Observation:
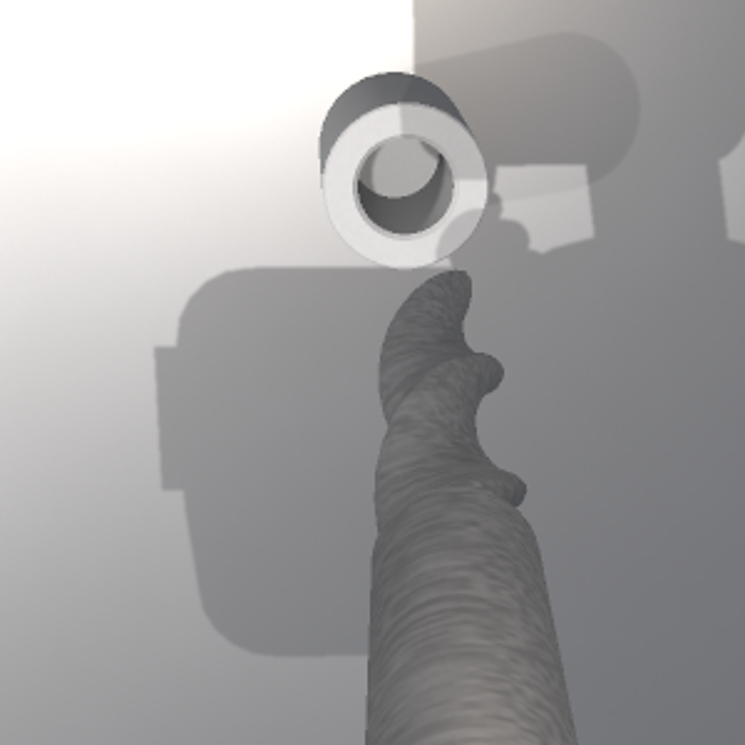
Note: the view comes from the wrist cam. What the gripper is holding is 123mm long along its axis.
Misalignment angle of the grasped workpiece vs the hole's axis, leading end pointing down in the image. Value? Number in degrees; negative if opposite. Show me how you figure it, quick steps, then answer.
Leading end at (436, 318)
50 mm back along its center line: (448, 475)
If it were straight, that would be at (482, 474)
The difference has a component of 0.7 px down in the image
At about 10.7 px/mm, that's 0.7 / 10.7 = 0.1 mm
Its tail end leans asin(0.1 / 50) = 0° that way
Answer: 0
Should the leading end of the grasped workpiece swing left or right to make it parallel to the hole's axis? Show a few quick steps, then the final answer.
Leading end at (436, 318)
50 mm back along its center line: (448, 475)
If it were straight, that would be at (482, 474)
The difference has a component of 33.5 px left
At about 11.42 px/mm, that's 33.5 / 11.42 = 2.9 mm
Its tail end leans asin(2.9 / 50) = 3° that way, so its leading end points right
Answer: left
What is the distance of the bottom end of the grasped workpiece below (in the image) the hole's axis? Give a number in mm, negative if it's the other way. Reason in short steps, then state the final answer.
Leading end at (436, 318), hole at (406, 188)
Gap along the axis ≈ 82.7 mm
Pushed straight in, it lands at (395, 179)
Its miss has a component of 8.8 px up in the image
Scale that way ≈ 6.16 px/mm
Offset = 8.8 / 6.16 = 1.4 mm
Answer: -1.4
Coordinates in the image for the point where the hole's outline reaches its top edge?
(406, 139)
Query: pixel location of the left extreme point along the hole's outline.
(357, 188)
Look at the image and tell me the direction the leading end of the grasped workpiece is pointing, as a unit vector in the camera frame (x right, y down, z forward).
[0.00, -0.36, 0.93]
